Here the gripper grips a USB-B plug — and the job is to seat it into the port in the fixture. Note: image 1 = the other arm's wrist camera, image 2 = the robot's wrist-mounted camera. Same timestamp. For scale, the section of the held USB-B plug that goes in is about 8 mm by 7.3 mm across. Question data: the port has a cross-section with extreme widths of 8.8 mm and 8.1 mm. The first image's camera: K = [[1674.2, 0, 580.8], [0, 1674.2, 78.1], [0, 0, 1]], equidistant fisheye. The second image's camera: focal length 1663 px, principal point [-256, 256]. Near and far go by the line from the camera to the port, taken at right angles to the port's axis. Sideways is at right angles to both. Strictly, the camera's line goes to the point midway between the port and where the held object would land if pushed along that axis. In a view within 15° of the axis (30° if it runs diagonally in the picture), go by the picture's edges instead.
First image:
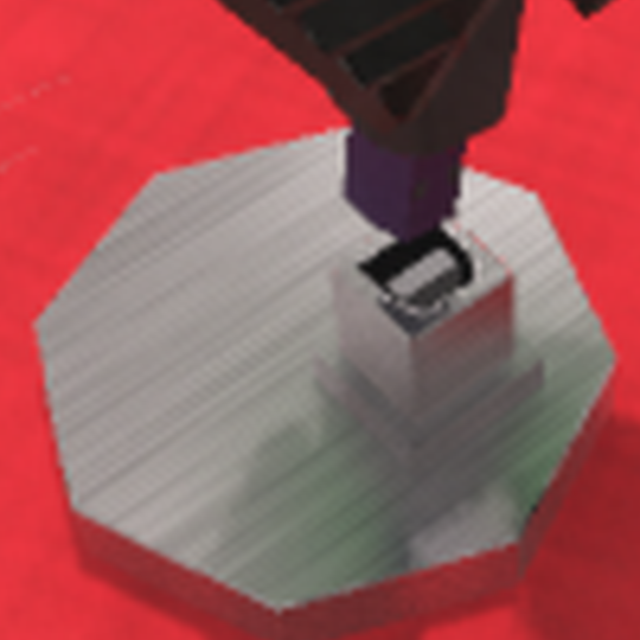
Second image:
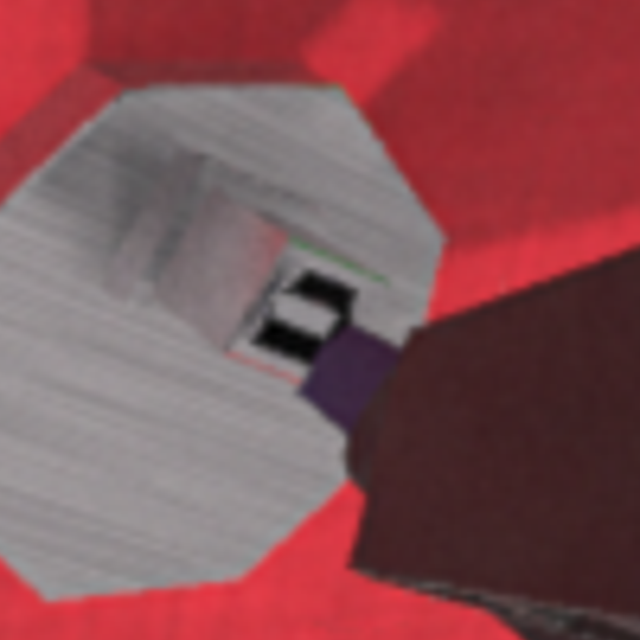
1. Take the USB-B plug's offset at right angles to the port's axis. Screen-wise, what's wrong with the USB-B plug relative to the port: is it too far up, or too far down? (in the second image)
It's too far down on the screen.
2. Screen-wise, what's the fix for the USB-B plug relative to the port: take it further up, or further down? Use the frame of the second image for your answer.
Take it further up on the screen.
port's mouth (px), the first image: [421, 267]
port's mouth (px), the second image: [309, 318]
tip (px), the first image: [404, 205]
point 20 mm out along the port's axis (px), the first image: [413, 112]
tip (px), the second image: [354, 371]
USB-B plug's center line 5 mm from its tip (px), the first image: [409, 163]
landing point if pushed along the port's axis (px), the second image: [303, 334]
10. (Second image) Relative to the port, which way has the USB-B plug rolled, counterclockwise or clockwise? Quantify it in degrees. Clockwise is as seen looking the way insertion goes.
clockwise, 2 degrees
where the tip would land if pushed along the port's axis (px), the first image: [408, 259]
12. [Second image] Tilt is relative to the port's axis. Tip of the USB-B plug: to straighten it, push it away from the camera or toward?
Toward
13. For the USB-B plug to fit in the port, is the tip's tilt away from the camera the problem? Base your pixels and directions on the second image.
Yes
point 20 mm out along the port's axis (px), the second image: [460, 425]
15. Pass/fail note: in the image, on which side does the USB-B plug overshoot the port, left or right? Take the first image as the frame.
Left
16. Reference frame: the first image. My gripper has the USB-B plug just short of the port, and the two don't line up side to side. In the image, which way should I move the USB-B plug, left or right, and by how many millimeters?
Right, 1.2 mm
